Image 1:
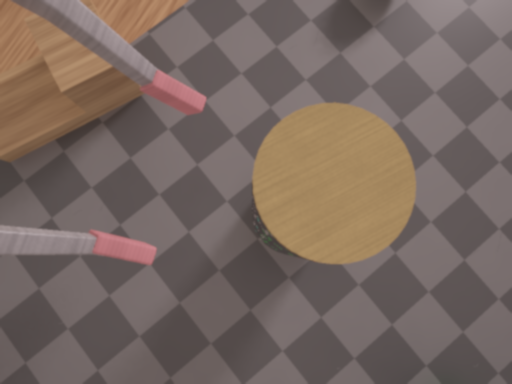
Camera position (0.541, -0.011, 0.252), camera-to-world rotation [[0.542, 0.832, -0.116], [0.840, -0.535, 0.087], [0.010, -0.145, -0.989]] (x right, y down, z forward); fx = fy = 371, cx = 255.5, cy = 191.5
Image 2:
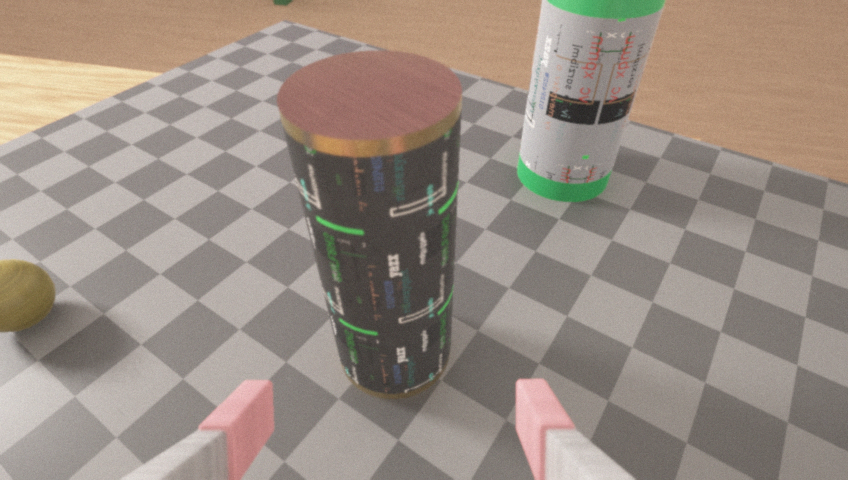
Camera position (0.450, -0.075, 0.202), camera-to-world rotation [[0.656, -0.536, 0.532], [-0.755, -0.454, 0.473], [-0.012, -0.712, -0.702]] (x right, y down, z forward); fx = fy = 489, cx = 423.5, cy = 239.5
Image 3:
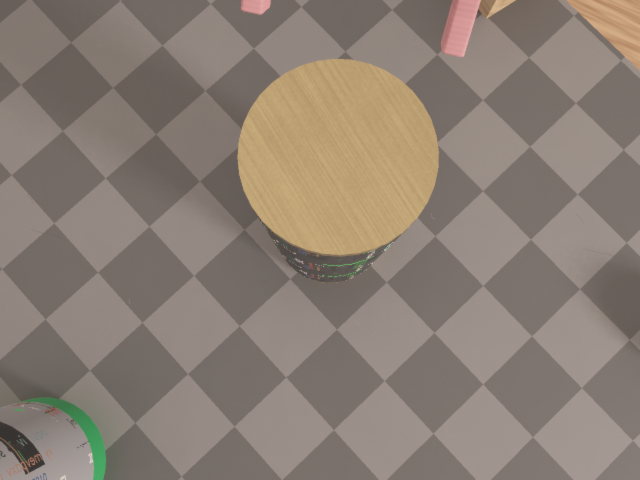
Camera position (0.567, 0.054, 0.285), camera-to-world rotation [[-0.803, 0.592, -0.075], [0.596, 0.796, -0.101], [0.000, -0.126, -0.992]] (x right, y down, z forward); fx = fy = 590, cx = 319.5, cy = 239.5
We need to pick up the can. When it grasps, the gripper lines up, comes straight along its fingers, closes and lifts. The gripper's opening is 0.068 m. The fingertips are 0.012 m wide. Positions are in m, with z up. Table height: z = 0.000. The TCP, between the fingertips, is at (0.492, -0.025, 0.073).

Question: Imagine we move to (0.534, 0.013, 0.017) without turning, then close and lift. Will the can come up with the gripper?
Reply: Yes
